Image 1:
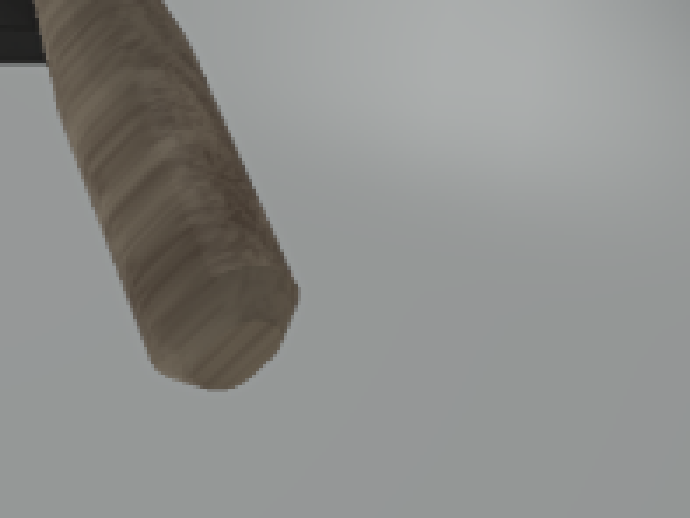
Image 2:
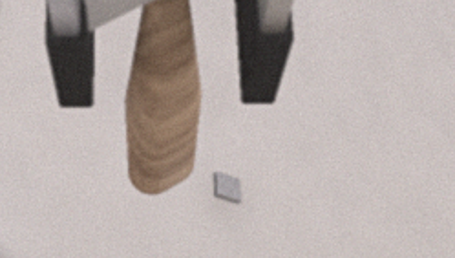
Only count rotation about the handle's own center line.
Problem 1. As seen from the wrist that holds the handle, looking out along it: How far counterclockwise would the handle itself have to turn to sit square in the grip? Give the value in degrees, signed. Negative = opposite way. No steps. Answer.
-30
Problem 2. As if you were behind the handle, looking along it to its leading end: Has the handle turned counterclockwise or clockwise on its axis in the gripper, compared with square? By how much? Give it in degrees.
Counterclockwise, 30°
